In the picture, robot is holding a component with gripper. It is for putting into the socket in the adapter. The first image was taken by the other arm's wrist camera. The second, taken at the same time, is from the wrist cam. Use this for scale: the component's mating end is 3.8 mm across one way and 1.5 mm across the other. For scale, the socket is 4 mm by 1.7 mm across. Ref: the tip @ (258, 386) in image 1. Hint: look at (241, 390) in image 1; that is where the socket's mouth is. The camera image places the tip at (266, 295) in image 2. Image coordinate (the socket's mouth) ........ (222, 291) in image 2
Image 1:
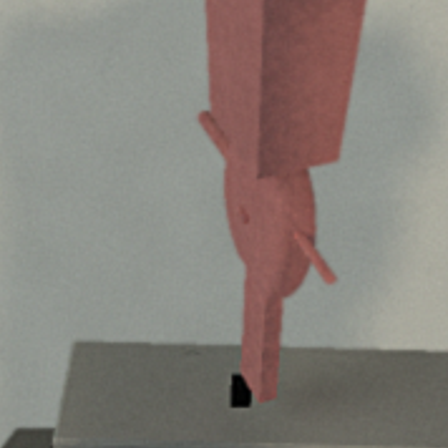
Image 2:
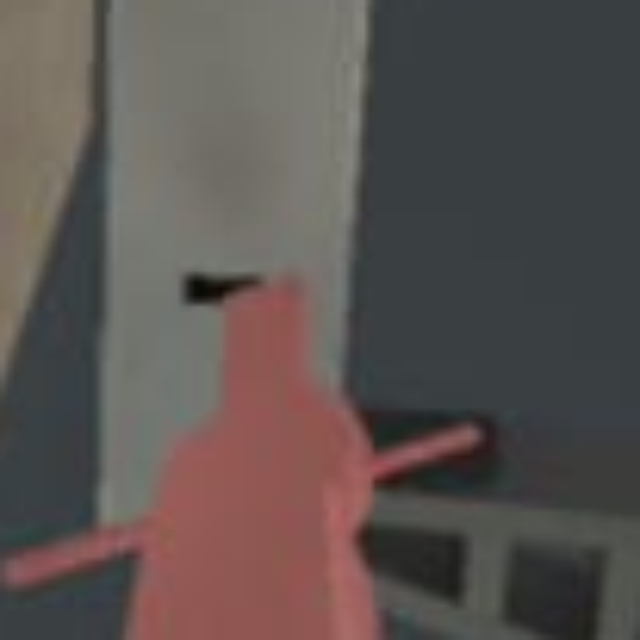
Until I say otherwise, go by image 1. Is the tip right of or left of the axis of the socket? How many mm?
1.4 mm right

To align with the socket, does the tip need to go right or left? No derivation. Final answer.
left

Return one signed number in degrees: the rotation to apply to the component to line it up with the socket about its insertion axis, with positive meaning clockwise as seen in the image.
25

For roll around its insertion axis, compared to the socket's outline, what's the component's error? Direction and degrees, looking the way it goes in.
Counterclockwise 25°

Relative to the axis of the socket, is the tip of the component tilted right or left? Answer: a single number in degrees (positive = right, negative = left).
-1

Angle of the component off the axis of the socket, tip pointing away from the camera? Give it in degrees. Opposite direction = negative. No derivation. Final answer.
1

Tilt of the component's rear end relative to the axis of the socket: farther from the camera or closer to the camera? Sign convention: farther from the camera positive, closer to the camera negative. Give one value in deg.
-1

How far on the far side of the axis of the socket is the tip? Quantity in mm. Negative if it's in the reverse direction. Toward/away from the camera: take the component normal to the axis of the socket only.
-2.2

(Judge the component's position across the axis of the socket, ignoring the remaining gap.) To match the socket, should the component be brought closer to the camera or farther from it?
Farther
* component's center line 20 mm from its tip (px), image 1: (270, 180)
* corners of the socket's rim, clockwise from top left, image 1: (231, 373), (252, 374), (250, 408), (229, 407)
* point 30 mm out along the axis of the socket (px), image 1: (244, 66)
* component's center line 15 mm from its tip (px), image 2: (262, 457)
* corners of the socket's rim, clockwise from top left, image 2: (182, 273), (264, 278), (262, 308), (181, 303)
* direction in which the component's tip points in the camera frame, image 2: [0.05, -0.57, 0.82]
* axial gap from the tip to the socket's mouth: 2.7 mm
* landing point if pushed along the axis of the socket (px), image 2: (268, 268)
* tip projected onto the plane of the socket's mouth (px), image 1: (257, 410)

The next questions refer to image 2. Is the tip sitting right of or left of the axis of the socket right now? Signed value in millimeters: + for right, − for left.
2.2

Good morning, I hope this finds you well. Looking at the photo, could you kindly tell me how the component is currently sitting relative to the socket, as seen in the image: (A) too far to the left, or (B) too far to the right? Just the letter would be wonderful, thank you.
B
